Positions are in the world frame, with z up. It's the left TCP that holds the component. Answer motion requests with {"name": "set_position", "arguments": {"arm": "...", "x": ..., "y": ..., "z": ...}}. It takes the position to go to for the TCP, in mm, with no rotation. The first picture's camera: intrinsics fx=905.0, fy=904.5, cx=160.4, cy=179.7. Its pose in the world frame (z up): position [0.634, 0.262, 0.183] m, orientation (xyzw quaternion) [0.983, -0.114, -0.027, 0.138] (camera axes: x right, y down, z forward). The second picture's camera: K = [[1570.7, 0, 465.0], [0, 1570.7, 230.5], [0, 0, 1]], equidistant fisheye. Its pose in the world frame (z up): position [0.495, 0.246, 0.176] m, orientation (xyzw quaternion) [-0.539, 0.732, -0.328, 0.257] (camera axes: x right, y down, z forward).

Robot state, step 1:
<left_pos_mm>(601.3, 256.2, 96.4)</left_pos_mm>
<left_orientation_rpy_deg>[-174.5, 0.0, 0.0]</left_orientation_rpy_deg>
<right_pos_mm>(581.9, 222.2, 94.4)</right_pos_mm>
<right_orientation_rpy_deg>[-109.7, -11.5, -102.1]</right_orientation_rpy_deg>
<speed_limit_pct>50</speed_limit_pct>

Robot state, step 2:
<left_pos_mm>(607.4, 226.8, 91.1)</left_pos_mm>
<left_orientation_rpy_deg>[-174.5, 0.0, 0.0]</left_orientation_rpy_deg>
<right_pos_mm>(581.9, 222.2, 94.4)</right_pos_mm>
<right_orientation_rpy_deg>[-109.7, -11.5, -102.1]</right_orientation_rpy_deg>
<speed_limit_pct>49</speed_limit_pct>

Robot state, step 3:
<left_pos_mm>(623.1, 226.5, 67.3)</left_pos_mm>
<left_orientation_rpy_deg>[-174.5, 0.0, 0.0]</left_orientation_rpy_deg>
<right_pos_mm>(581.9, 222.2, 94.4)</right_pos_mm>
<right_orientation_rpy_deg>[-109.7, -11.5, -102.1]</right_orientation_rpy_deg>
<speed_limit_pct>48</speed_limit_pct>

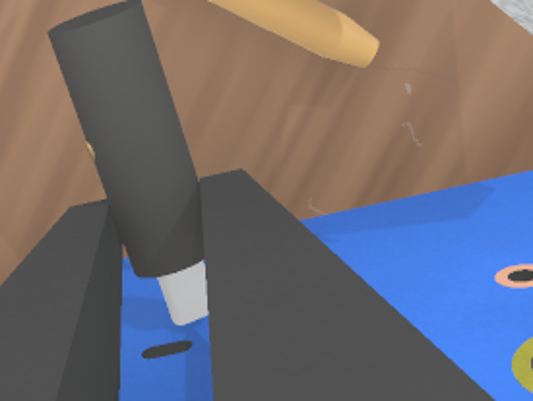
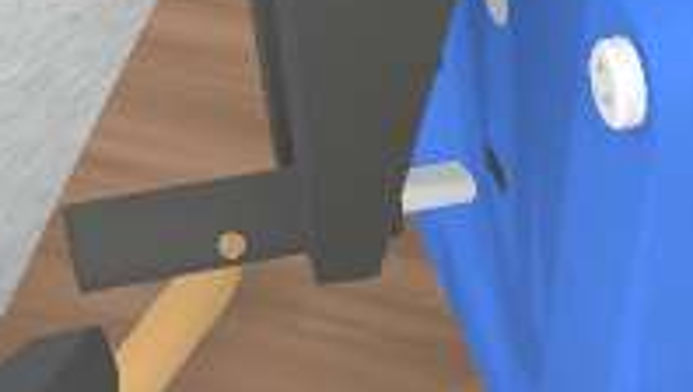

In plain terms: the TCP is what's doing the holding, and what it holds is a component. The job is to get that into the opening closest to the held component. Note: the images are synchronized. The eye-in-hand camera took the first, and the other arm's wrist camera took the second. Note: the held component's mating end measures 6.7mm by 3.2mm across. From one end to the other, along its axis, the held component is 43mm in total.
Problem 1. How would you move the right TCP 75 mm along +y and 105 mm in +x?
{"name": "set_position", "arguments": {"arm": "right", "x": 686.9, "y": 297.2, "z": 94.4}}
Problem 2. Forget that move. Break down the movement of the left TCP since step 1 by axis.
(21.8, -29.7, -29.1)
